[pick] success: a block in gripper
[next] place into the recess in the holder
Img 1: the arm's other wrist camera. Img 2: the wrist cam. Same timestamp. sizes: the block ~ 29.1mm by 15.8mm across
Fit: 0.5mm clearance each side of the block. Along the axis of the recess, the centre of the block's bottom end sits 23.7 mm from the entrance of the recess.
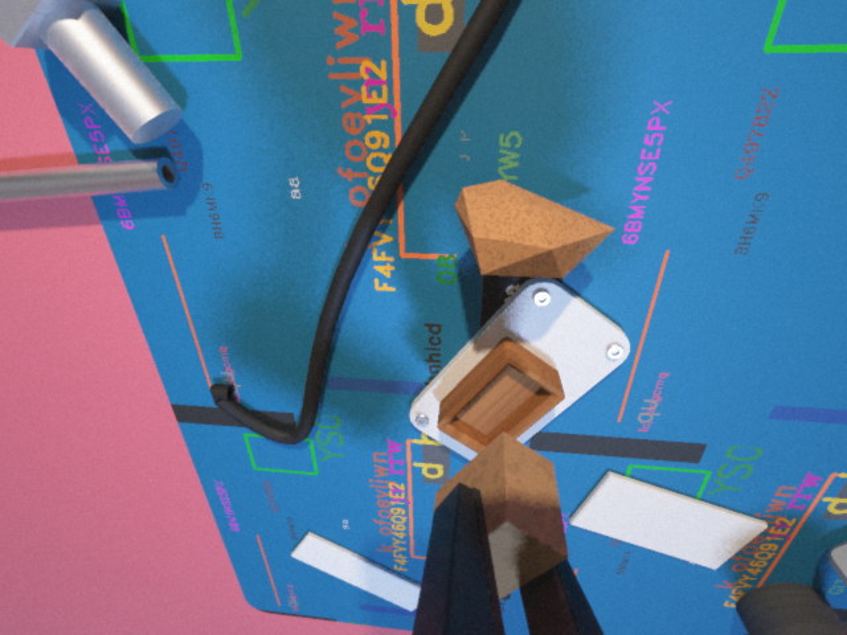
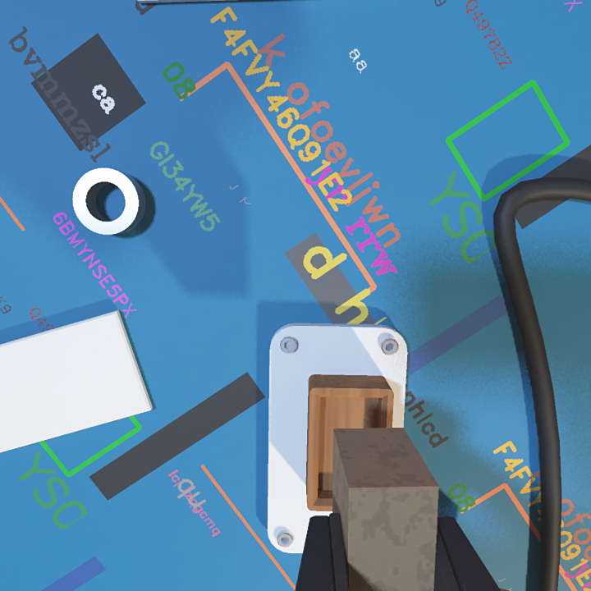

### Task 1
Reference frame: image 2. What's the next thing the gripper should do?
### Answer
Shift the block 2 mm to the left and 2 mm away from the viewer. Then guide it straight in.
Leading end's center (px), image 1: (491, 477)
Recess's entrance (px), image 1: (498, 412)
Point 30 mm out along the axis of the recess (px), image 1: (503, 494)
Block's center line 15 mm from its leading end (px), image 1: (492, 528)
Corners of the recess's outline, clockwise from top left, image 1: (447, 426), (509, 368), (552, 397), (488, 451)
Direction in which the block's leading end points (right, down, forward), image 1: [0.14, -0.47, 0.87]
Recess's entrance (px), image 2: (349, 451)
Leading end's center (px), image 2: (366, 488)
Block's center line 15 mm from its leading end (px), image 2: (380, 529)
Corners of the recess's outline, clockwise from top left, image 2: (320, 398), (382, 399), (377, 502), (317, 501)
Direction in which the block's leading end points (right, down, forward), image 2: [-0.04, -0.15, 0.99]
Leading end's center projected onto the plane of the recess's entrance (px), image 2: (354, 442)
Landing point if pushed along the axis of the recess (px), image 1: (489, 415)
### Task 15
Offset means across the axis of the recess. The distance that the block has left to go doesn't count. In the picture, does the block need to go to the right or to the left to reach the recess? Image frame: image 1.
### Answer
It needs to go to the right.
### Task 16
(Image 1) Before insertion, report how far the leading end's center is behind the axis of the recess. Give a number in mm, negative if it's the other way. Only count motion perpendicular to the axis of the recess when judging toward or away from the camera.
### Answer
1
